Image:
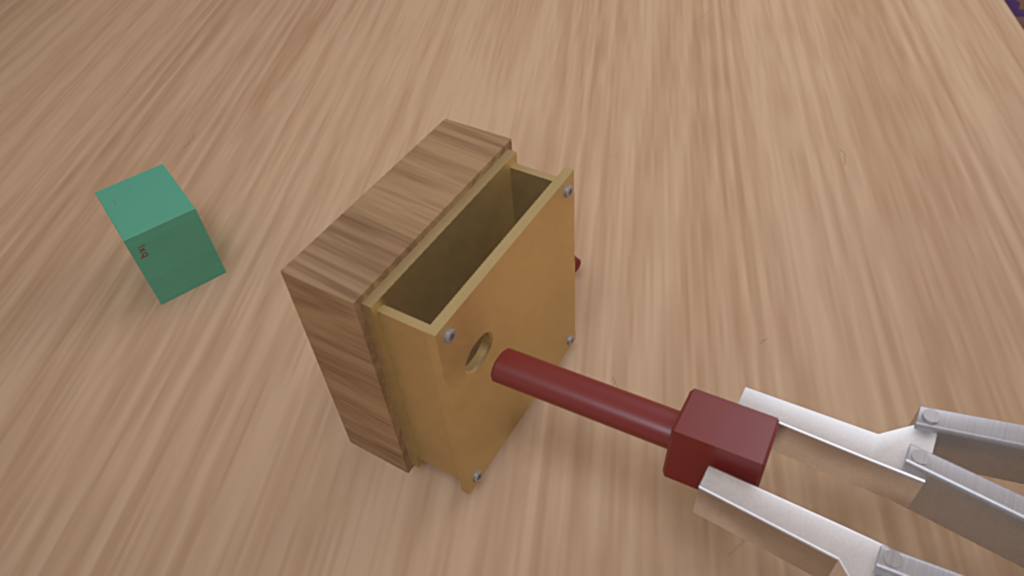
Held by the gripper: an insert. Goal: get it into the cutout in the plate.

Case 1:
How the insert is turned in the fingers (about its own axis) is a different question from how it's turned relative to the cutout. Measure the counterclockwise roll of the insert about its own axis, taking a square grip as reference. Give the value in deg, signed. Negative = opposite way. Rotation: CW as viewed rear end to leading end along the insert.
-11
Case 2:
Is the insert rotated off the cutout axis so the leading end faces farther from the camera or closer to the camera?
Closer
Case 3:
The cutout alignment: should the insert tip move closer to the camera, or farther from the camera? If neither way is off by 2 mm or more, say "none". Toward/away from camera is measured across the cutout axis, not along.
Closer
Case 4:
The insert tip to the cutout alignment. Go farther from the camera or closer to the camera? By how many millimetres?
Closer, 4.2 mm
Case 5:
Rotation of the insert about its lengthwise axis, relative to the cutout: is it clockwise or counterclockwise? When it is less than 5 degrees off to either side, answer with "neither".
Clockwise
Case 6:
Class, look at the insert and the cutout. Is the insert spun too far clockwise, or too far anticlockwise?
clockwise
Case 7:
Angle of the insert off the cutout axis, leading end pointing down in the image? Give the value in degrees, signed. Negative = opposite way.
3
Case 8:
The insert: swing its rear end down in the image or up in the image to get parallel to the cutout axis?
Down
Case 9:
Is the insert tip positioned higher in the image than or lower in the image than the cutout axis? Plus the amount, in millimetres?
Lower, 0.6 mm
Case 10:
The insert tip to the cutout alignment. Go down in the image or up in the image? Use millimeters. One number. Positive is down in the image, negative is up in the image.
-0.6
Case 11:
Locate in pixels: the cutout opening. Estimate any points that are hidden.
(479, 353)
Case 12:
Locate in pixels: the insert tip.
(499, 363)
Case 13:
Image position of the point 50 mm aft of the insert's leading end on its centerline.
(644, 418)
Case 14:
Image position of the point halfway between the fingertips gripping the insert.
(720, 447)
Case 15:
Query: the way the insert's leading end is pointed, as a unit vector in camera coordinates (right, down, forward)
[-0.88, -0.30, 0.36]
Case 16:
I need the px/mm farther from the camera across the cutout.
1.2
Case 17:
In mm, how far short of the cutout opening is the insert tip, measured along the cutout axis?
6.4 mm
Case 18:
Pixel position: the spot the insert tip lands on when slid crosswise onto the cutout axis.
(496, 360)
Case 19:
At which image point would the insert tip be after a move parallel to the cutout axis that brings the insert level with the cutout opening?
(483, 356)
